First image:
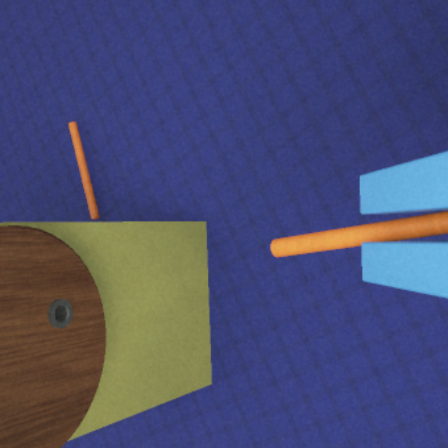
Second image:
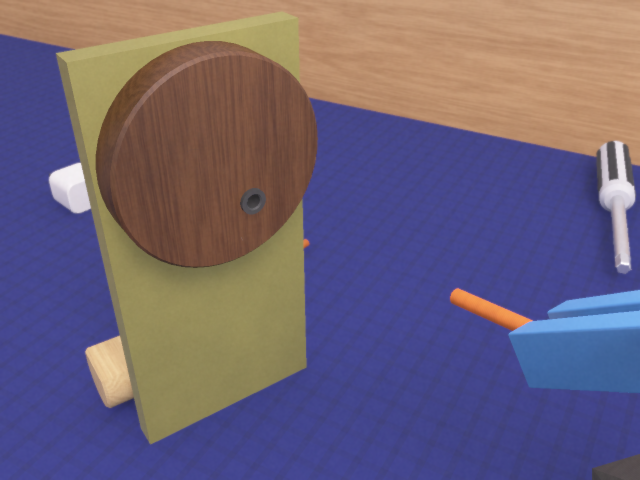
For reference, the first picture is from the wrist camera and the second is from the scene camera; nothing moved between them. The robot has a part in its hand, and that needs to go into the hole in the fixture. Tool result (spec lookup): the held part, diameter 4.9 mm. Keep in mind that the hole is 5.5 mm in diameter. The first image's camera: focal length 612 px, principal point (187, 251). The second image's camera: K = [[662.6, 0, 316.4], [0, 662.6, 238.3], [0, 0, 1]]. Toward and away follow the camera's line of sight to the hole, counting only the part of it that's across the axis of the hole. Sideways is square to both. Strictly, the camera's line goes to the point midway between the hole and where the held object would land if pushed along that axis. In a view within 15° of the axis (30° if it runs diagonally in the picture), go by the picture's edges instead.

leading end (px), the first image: (275, 248)
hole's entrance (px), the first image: (62, 313)
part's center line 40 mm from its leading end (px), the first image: (423, 225)
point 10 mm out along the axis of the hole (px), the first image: (82, 315)
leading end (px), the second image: (454, 295)
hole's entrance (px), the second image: (254, 202)
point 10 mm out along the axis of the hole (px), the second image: (268, 213)
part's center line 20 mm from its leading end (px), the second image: (511, 321)
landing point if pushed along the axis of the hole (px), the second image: (301, 187)
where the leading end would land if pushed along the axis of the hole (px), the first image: (60, 252)

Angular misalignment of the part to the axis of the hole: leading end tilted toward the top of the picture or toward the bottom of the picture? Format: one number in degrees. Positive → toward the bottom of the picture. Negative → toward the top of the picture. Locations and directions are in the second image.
10

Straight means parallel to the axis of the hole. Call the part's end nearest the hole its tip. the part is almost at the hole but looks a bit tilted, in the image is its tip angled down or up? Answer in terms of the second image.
its tip is angled down.

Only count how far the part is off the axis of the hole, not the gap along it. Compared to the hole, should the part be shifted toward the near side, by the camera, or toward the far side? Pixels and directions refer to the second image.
Toward the near side, 15 mm.

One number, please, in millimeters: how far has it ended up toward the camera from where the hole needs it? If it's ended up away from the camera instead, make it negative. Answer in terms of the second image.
-15 mm

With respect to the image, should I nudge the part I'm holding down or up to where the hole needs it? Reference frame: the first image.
down

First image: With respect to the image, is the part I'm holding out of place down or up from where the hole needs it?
up
